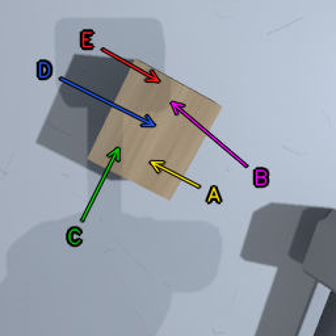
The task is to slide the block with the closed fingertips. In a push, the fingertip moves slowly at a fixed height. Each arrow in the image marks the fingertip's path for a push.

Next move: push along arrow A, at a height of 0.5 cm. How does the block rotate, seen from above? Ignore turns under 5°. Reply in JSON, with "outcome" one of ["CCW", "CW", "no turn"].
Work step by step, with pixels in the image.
The push goes from (198, 186) to (151, 162).
In the image, it goes mostly left.
The center of mass is at (154, 127).
The push's line passes below the center of mass.
Pushing left, below the center of mass, turns it clockwise.
Answer: {"outcome": "CW"}
